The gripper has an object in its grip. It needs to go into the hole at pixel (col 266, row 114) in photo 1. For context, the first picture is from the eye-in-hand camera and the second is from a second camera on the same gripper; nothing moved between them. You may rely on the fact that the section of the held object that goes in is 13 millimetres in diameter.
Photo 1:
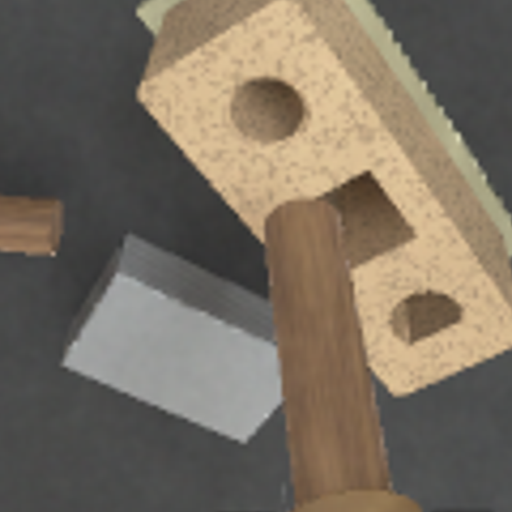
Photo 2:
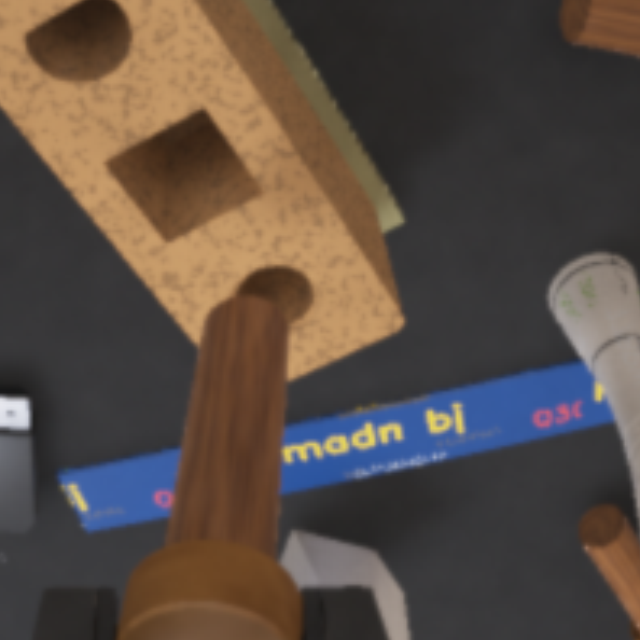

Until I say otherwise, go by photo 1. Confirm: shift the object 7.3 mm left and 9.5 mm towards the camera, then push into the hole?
Not yet. Swing the object's back end 7 degrees left and 8 degrees towards the camera, pivoting on its leading end. Then make that move, and slide it straight in.
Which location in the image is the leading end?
[302, 226]
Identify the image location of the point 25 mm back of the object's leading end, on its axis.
[320, 343]
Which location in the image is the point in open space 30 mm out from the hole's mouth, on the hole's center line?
[257, 211]
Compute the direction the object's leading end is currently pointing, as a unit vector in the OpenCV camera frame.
[-0.13, -0.74, 0.66]
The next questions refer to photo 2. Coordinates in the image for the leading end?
[245, 333]
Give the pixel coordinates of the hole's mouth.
[275, 301]
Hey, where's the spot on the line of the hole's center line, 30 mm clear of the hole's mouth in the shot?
[289, 427]
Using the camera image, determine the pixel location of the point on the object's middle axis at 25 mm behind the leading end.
[234, 434]
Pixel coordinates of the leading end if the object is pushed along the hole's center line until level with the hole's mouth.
[239, 253]
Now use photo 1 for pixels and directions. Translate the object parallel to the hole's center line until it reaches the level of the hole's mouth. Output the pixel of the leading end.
[304, 161]
